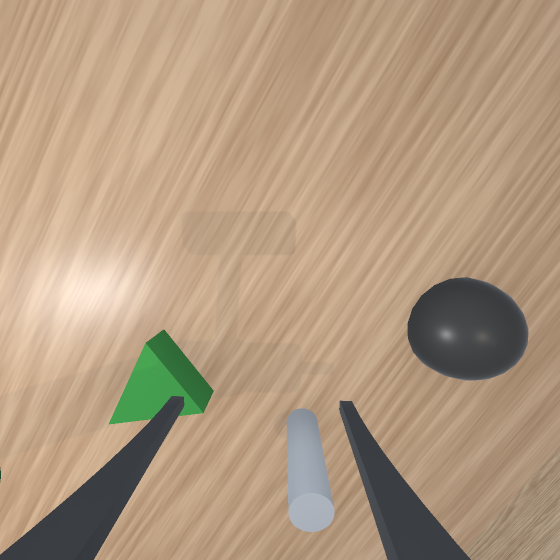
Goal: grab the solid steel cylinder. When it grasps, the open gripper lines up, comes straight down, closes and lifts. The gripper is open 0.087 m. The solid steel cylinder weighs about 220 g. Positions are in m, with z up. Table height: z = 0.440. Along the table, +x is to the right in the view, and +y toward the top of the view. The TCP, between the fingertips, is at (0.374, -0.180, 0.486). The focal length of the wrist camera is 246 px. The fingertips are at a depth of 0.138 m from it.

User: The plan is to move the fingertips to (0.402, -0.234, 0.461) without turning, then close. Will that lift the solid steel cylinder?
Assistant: Yes.

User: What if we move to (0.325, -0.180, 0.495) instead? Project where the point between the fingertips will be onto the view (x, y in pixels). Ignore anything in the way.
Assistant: (168, 413)

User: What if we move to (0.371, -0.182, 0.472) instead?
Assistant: (258, 391)

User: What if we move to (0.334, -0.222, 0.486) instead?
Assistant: (195, 466)

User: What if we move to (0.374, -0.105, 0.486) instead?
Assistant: (260, 270)

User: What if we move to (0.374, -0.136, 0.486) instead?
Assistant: (260, 327)

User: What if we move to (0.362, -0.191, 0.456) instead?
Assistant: (247, 389)
